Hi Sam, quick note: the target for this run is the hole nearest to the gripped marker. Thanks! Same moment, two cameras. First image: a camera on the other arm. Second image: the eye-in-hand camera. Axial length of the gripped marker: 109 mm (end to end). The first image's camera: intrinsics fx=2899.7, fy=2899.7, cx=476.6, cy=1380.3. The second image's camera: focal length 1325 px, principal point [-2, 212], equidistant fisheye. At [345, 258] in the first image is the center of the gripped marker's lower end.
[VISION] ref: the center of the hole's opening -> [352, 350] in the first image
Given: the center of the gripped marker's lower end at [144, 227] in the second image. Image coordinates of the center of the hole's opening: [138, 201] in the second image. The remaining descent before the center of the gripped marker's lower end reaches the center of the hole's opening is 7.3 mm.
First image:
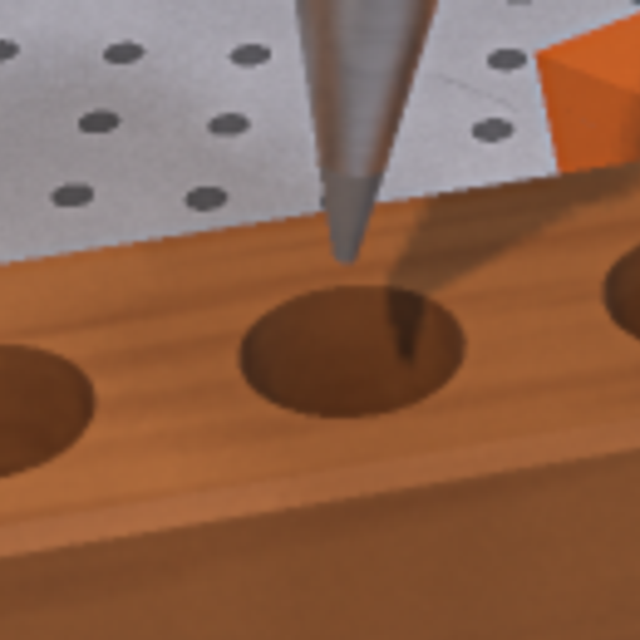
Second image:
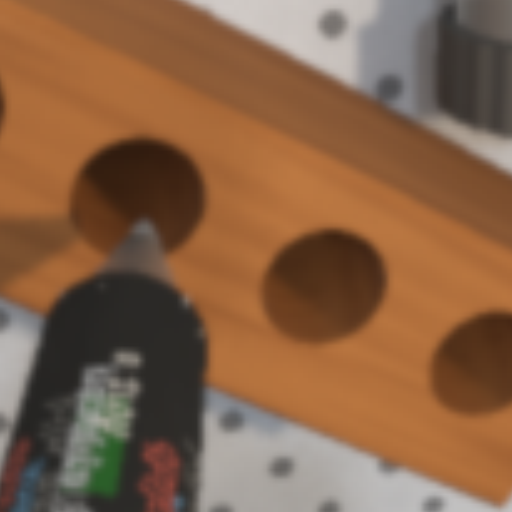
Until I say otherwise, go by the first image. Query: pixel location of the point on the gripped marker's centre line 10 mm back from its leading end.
[355, 117]

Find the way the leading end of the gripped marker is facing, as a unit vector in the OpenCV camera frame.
[-0.11, 0.67, 0.74]

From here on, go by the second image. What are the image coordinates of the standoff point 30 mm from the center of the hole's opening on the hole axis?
[168, 326]

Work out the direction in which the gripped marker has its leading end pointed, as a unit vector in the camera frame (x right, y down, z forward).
[0.17, -0.39, 0.90]

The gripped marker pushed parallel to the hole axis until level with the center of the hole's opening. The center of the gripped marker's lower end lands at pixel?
[138, 200]

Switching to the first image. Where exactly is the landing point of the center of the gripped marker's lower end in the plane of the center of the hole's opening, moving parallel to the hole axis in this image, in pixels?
[353, 350]

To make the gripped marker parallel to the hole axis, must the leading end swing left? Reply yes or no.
no

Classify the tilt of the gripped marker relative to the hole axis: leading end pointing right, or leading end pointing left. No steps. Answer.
left

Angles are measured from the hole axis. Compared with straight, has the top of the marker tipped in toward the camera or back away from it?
It has tipped 4 degrees back away from the camera.

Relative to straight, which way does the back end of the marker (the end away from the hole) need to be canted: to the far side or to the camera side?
Camera side

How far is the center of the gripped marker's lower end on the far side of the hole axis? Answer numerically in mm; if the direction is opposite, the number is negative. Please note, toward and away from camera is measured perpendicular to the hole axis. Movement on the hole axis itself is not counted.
0
